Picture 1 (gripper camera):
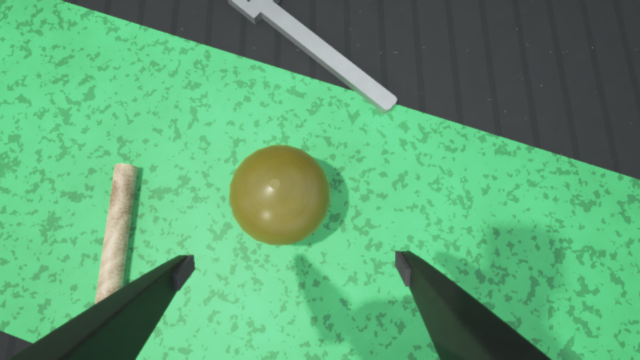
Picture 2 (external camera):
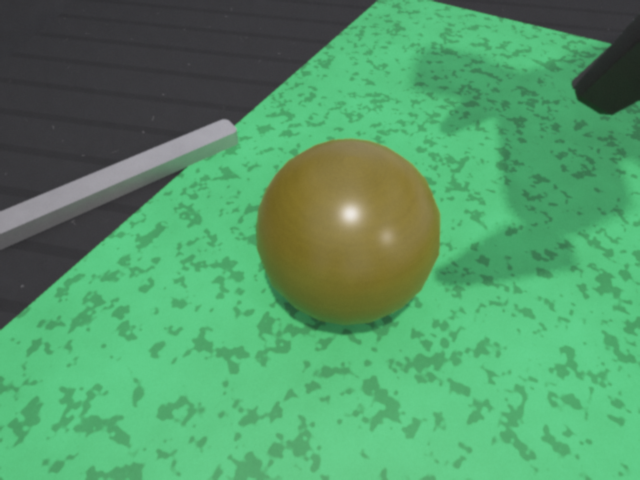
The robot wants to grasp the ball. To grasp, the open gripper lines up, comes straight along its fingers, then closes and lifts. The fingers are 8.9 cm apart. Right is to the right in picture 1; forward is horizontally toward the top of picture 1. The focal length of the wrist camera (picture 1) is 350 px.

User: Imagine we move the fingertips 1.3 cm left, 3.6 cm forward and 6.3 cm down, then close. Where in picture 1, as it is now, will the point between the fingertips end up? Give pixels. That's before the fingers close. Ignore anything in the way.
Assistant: [282, 203]

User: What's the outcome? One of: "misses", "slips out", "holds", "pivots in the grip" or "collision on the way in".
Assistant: slips out

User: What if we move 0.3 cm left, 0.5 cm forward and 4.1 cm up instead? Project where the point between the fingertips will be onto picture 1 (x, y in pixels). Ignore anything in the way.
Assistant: [278, 244]

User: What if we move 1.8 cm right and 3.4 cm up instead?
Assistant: [339, 259]
